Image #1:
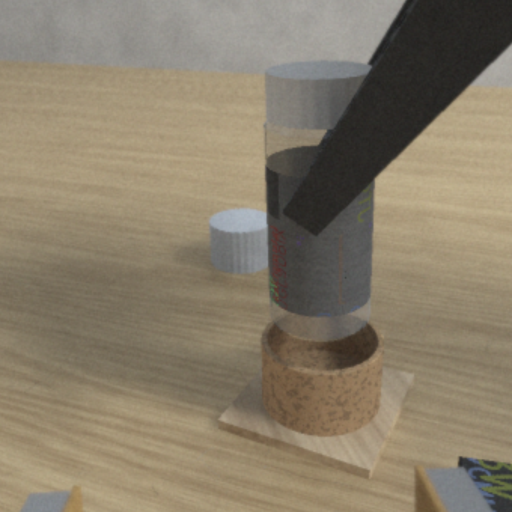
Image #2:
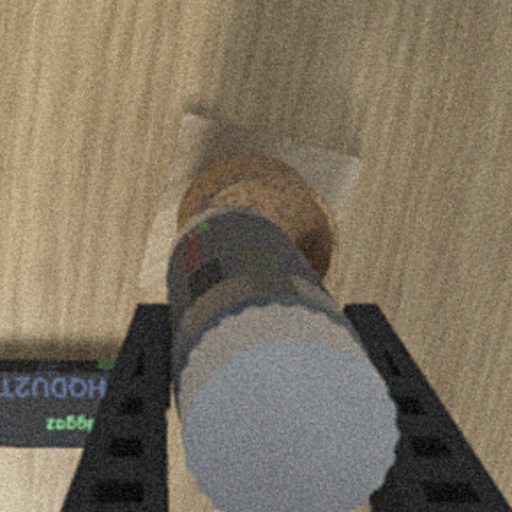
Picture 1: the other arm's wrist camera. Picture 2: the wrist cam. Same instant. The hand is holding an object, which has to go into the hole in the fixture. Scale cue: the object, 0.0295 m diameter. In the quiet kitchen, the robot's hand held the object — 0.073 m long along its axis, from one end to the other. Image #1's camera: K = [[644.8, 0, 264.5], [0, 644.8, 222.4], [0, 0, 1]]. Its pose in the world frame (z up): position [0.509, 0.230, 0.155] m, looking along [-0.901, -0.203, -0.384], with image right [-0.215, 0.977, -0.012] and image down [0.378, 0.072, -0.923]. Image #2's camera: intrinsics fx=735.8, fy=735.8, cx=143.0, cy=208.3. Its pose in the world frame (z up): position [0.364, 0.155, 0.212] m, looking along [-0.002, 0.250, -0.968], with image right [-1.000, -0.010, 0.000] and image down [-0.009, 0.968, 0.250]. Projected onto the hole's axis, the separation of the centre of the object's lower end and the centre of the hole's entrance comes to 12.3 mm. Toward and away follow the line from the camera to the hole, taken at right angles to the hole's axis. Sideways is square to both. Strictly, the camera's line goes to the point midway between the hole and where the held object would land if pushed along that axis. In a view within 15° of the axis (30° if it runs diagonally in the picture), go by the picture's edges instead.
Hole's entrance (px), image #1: [322, 337]
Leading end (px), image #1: [319, 317]
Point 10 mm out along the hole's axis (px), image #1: [323, 309]
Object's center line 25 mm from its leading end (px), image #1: [319, 241]
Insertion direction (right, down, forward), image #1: [0.01, 0.92, 0.38]
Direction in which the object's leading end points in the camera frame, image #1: [0.03, 0.92, 0.39]
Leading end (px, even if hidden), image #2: [230, 265]
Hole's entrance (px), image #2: [260, 249]
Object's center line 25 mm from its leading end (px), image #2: [244, 305]
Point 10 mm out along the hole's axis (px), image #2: [266, 262]
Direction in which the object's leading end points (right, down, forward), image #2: [0.01, -0.23, 0.97]
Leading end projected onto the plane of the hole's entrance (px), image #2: [224, 249]
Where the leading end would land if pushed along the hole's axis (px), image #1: [318, 352]
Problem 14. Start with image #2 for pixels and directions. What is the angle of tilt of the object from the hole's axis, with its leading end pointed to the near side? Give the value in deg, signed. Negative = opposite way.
-1
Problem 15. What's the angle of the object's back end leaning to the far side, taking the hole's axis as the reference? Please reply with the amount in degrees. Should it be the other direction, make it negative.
-1
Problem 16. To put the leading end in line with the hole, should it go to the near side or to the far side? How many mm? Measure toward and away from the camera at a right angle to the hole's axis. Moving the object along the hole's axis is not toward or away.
3 mm to the far side
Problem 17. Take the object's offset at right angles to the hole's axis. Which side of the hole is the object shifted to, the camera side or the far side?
The camera side, 3 mm.
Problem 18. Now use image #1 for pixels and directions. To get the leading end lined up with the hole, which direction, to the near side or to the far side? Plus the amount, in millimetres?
9 mm to the far side
